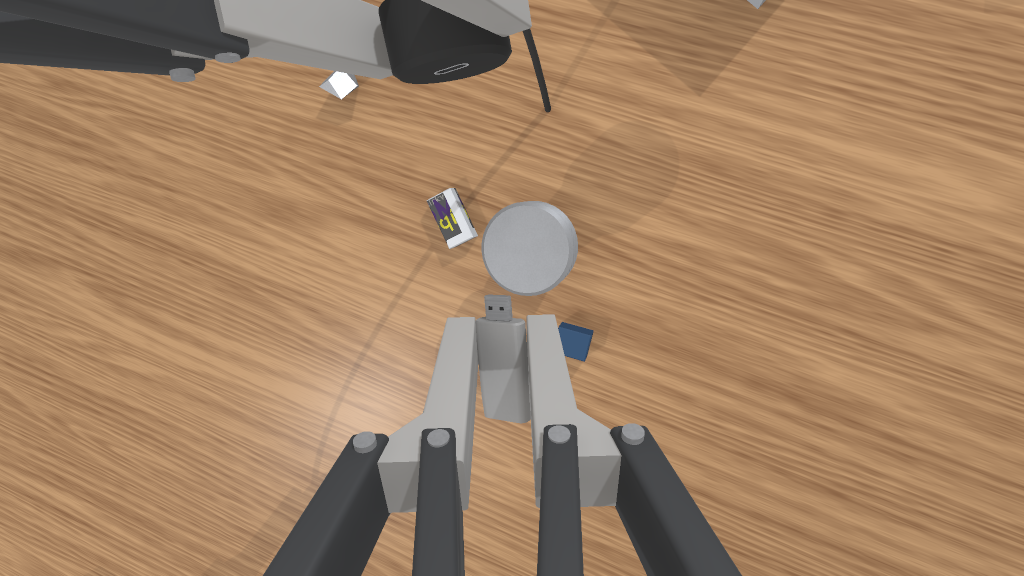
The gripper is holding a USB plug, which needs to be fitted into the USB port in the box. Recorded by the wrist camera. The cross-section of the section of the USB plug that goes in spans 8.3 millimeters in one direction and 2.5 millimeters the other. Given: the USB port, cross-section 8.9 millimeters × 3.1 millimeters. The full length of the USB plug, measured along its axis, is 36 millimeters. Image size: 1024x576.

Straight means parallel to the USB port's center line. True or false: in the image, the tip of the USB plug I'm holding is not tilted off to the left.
True
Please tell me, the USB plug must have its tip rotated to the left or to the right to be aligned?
To the left.
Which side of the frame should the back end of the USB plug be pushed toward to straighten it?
Right
